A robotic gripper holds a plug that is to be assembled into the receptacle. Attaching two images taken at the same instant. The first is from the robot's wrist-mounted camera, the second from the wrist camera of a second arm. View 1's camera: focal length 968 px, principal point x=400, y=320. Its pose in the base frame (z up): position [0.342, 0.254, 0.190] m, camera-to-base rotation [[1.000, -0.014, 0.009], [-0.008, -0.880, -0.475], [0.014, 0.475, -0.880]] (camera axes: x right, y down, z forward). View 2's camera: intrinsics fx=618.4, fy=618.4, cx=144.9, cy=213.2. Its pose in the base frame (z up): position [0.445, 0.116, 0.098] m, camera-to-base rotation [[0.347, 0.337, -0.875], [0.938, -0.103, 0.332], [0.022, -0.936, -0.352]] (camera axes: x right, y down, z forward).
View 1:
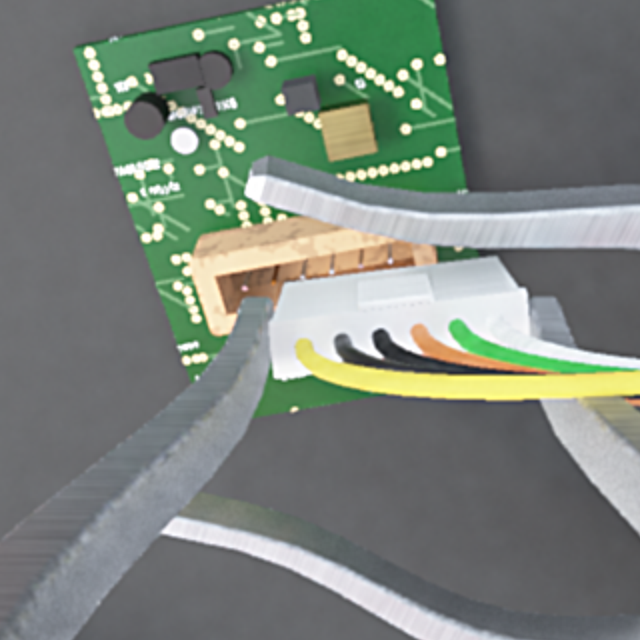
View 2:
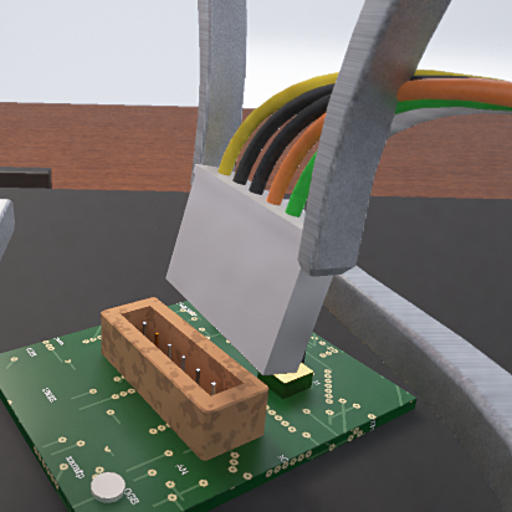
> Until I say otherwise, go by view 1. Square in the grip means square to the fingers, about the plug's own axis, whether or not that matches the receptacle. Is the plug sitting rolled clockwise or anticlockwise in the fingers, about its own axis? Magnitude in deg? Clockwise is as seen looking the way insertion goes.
7 degrees anticlockwise
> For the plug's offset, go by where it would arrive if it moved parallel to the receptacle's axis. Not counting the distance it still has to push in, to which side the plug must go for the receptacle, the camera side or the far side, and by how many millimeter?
To the far side, 5.3 mm.
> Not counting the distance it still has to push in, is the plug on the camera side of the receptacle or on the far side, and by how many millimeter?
On the camera side, 5.3 mm.
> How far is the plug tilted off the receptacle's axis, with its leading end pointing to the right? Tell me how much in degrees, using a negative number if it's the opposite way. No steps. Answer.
-1
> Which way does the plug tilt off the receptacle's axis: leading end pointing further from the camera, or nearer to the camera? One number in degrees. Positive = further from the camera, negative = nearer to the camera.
13
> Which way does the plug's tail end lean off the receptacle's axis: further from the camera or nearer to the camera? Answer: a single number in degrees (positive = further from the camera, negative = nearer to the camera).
-13
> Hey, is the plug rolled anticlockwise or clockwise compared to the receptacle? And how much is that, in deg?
5 degrees clockwise
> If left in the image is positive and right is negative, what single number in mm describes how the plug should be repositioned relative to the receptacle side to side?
+14.8 mm
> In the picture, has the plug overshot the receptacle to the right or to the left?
It has overshot to the right.
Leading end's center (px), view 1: x=393, y=291
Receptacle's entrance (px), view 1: x=316, y=278
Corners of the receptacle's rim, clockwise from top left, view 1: x=213, y=275, x=410, y=238, x=418, y=280, x=226, y=315
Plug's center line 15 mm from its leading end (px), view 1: x=396, y=312
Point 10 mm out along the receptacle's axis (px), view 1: x=313, y=301
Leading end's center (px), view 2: x=224, y=321
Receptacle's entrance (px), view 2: x=176, y=345
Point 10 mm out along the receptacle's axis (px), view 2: x=178, y=309
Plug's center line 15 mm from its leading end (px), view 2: x=244, y=258
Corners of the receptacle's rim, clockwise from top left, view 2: x=120, y=313, x=150, y=305, x=244, y=383, x=210, y=396
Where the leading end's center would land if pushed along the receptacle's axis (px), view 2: x=219, y=378
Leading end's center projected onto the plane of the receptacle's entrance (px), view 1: x=392, y=258
